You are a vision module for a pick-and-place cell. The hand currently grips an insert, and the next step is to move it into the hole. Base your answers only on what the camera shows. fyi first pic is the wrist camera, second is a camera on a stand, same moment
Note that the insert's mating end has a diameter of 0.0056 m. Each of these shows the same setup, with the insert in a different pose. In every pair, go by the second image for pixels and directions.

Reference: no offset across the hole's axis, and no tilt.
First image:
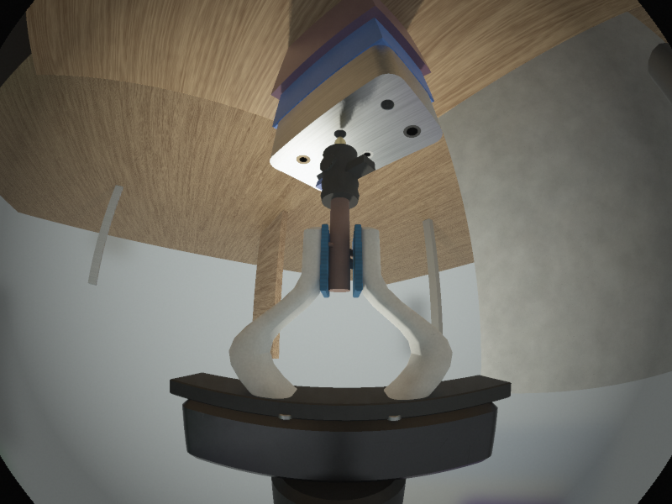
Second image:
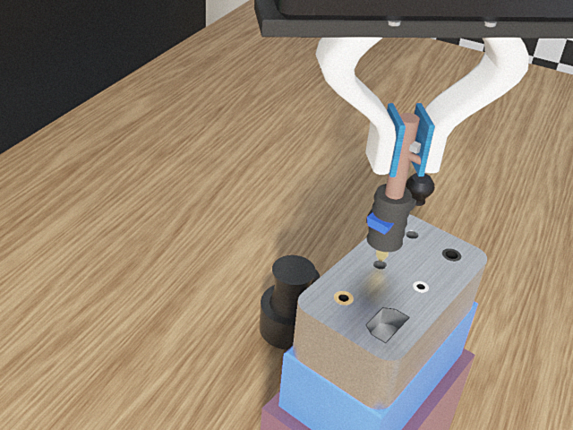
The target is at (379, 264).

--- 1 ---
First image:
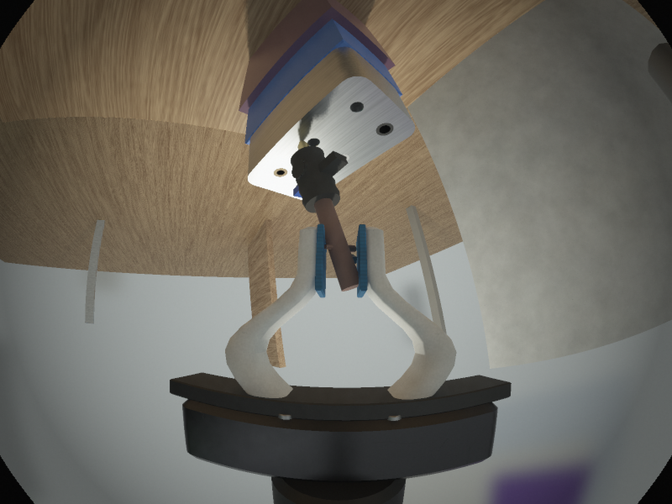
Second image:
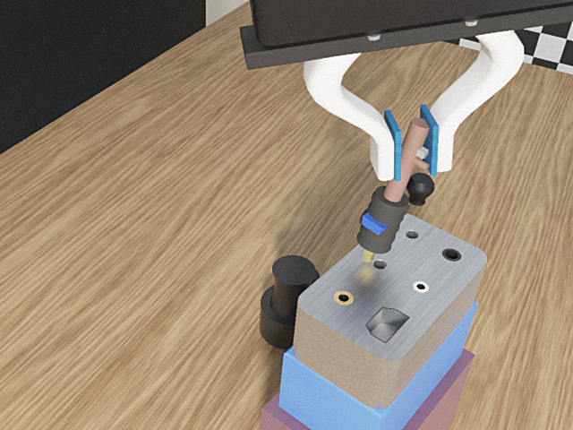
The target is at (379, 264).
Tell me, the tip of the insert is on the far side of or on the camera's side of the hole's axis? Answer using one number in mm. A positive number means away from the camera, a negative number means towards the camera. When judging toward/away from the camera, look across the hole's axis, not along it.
0

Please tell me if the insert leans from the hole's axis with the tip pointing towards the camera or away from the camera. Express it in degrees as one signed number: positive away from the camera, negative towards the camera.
-3
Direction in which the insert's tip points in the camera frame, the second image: [-0.23, 0.78, 0.58]

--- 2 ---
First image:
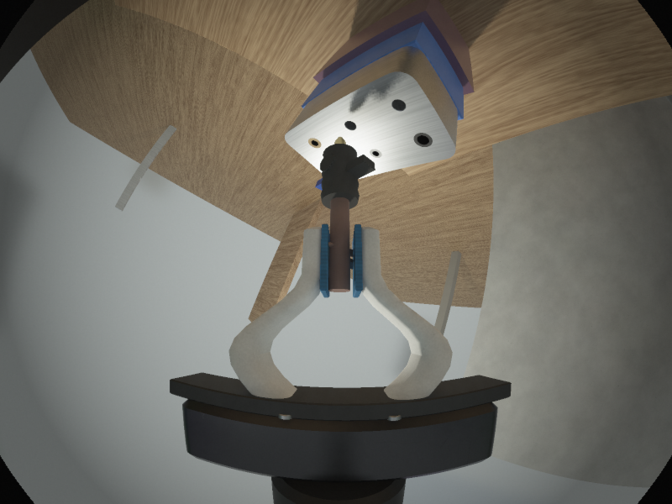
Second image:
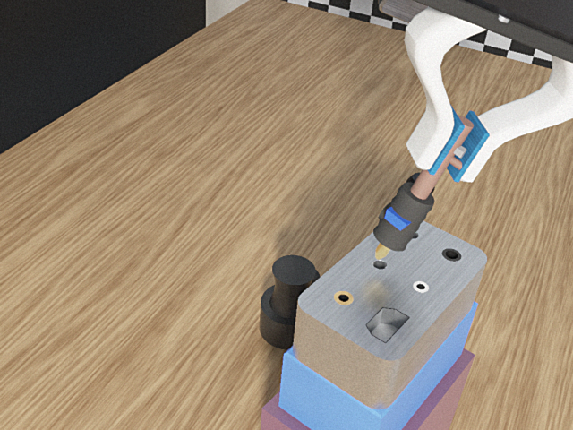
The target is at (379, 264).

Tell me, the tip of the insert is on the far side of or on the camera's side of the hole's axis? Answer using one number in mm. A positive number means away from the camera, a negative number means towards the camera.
-4

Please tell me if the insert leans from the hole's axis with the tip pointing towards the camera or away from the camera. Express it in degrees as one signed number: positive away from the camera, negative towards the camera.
-7
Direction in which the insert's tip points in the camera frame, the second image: [-0.39, 0.76, 0.53]

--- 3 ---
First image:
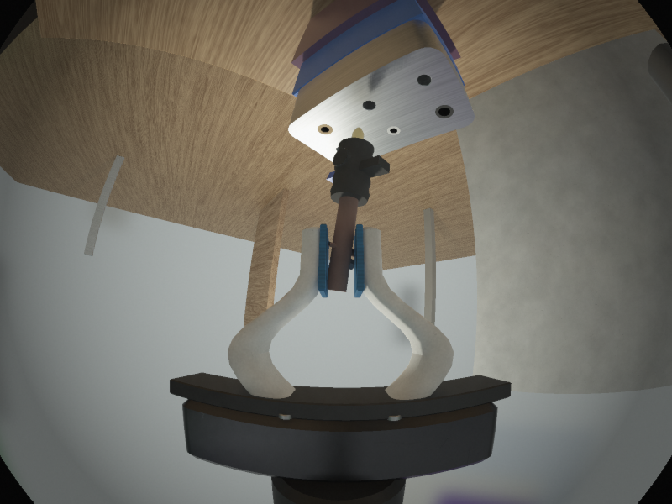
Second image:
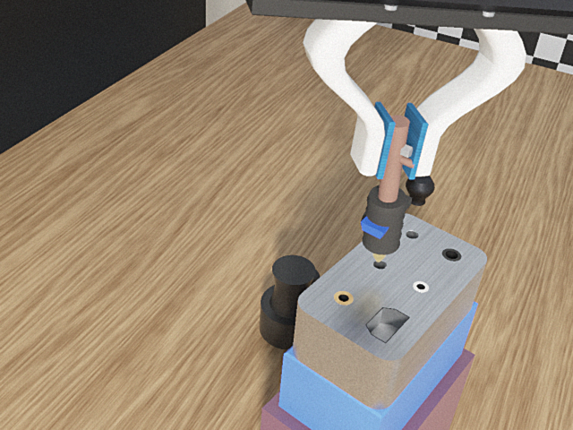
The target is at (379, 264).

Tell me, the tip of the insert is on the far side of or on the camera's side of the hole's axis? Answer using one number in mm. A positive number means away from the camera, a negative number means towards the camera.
-8

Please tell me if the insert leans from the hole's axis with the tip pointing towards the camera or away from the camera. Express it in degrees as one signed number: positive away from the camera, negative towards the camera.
5
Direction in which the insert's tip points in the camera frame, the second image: [-0.01, 0.74, 0.68]

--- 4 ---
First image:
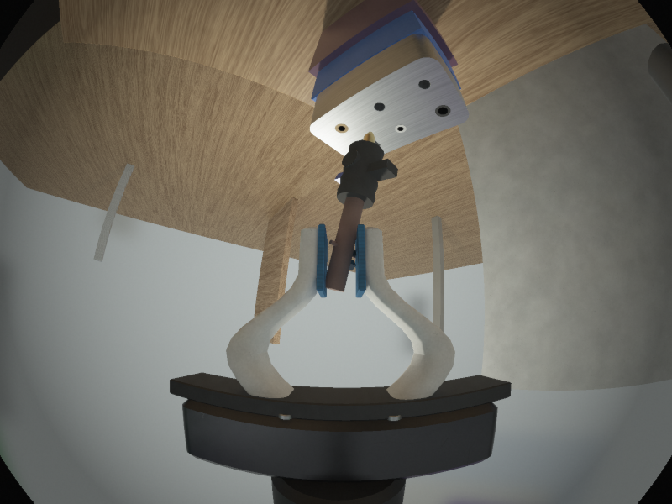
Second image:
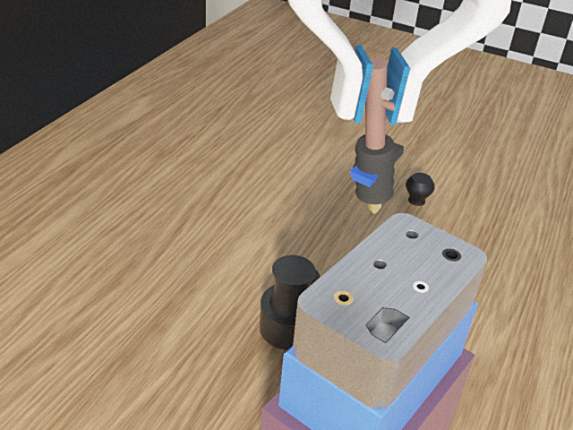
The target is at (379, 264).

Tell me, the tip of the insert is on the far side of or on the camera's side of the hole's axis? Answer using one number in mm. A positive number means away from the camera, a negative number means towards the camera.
3

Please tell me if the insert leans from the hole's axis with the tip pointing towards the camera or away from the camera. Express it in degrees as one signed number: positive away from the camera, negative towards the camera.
7
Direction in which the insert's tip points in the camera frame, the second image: [0.08, 0.73, 0.68]

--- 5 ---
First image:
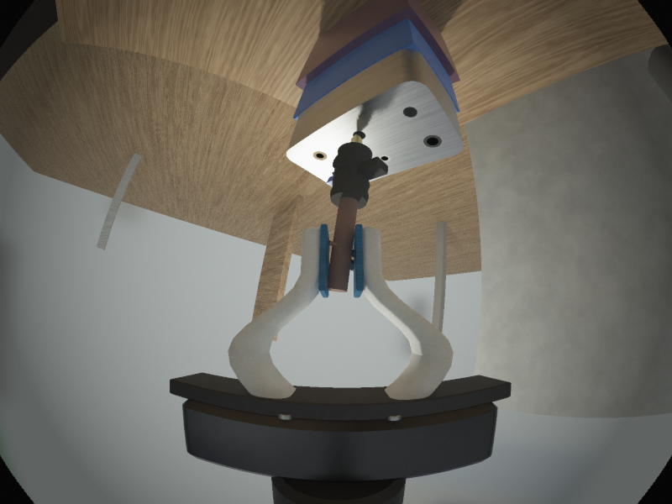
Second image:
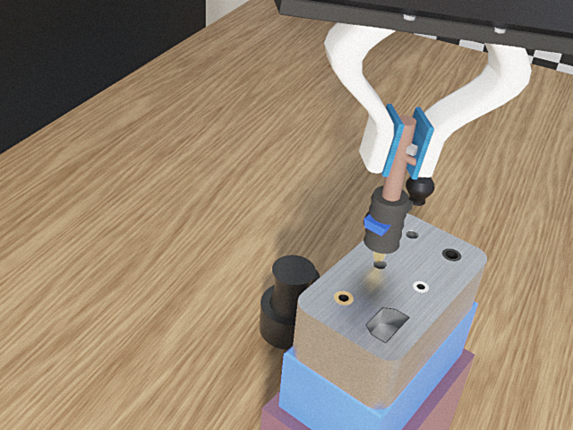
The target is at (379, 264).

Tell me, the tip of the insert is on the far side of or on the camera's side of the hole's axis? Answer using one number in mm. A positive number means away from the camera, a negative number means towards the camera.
0

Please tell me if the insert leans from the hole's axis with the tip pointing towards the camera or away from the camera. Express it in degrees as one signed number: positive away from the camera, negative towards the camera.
0
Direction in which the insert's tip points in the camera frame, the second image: [-0.07, 0.79, 0.61]
